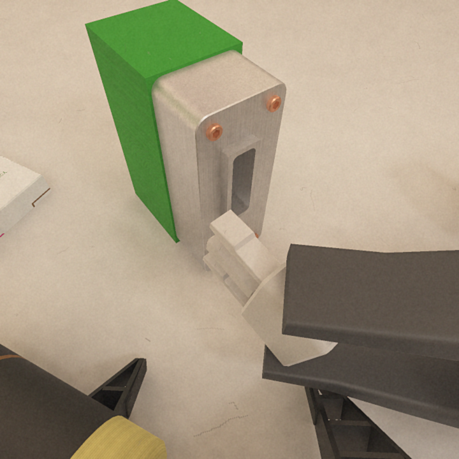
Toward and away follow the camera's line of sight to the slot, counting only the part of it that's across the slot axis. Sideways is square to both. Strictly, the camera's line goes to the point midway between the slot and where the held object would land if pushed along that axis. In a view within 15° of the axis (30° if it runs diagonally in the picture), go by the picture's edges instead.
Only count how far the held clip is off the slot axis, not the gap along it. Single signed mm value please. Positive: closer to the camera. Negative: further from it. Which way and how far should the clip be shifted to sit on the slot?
-9.6

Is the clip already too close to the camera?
Yes

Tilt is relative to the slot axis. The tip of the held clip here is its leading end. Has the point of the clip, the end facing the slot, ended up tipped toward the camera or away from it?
Toward the camera

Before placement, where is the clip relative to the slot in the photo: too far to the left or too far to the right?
It's too far to the left.

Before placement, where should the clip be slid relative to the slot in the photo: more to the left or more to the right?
It should be slid more to the right.

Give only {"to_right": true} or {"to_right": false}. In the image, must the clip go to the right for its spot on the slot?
{"to_right": true}
